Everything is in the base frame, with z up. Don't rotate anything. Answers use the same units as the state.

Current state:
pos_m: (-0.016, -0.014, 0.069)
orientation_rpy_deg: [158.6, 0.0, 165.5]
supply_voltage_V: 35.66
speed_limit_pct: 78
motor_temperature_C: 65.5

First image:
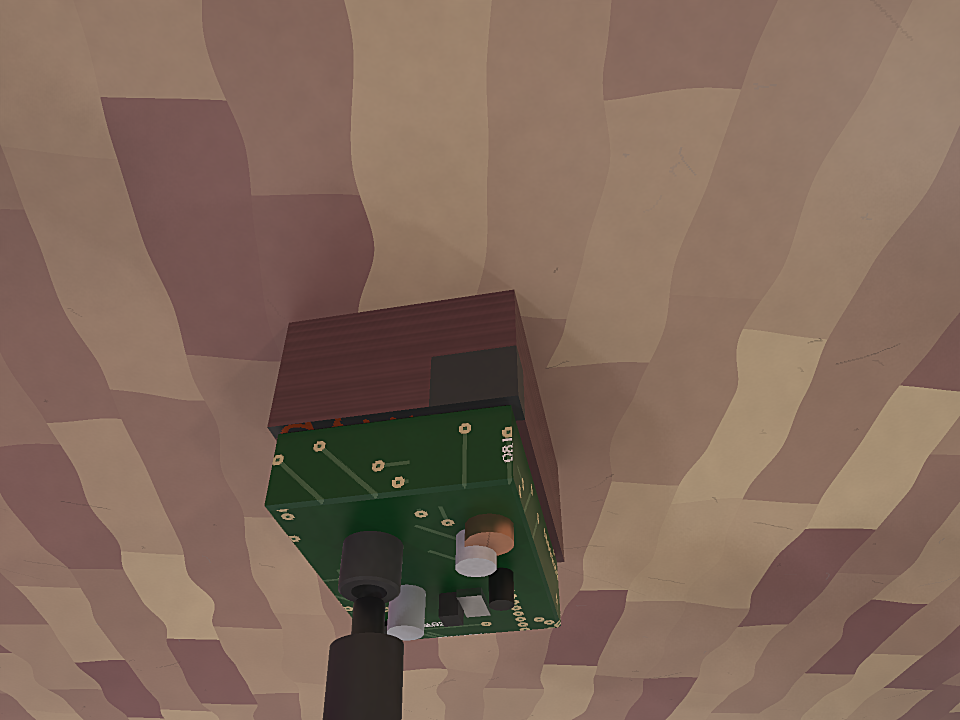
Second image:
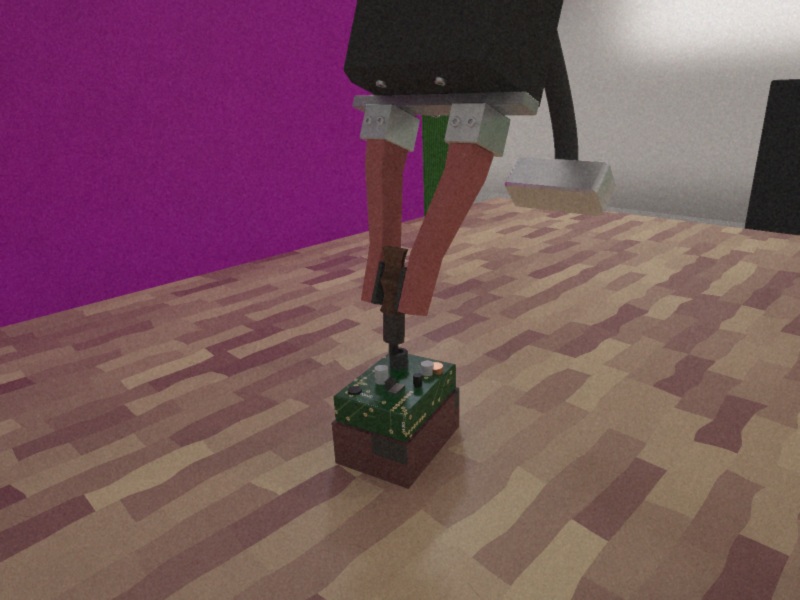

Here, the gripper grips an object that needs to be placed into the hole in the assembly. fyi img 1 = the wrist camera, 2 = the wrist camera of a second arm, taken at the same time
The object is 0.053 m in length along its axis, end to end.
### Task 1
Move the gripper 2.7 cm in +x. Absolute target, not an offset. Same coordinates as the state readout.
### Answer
(0.011, -0.014, 0.069)

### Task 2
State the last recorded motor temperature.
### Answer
65.5 C
